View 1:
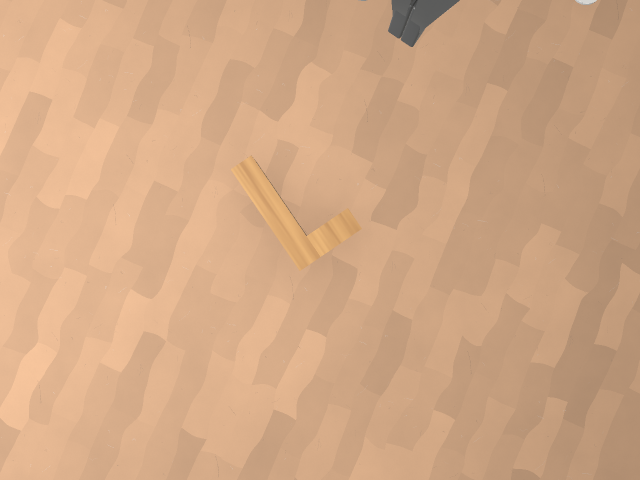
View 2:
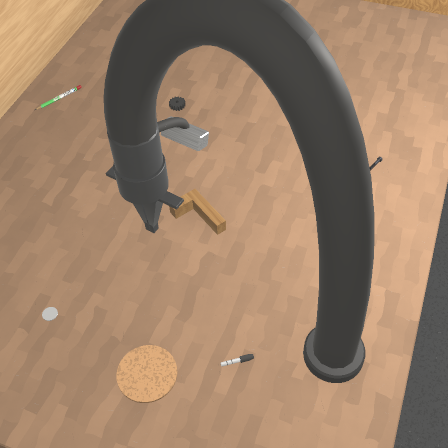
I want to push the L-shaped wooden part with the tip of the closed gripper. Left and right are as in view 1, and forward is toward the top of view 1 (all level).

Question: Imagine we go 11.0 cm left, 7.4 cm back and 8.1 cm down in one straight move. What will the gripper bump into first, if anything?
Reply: The L-shaped wooden part
